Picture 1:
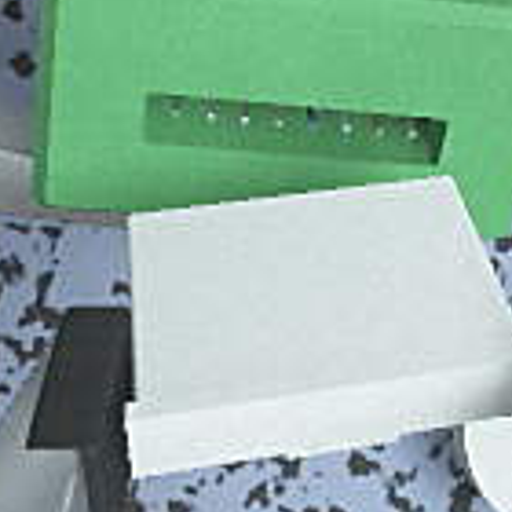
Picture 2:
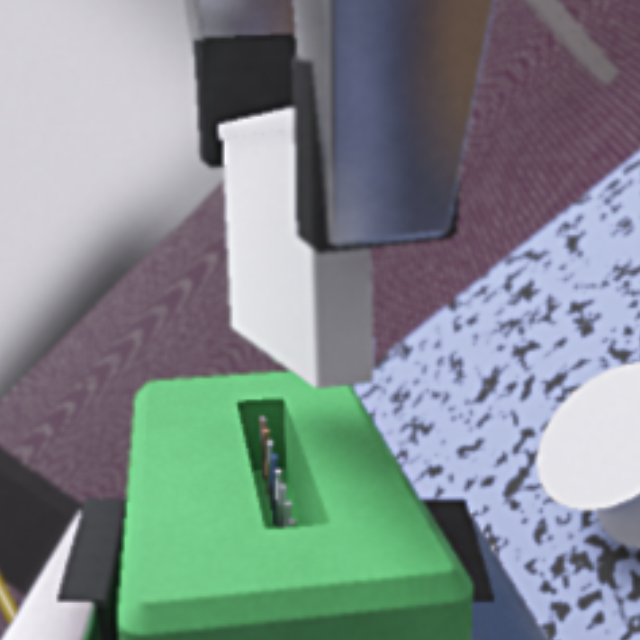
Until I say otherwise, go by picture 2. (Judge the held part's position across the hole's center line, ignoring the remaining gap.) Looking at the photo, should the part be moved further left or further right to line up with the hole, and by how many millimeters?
Further left, 2.5 mm
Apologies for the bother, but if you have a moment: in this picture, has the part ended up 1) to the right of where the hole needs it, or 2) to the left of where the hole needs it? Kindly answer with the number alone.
1
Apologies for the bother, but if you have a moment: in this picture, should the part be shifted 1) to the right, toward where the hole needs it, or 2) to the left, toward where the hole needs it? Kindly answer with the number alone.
2
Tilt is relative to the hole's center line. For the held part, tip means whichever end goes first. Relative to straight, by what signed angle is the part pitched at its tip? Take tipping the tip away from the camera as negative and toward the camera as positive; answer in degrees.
+6°
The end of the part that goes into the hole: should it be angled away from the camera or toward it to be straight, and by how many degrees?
Away from the camera, 6°
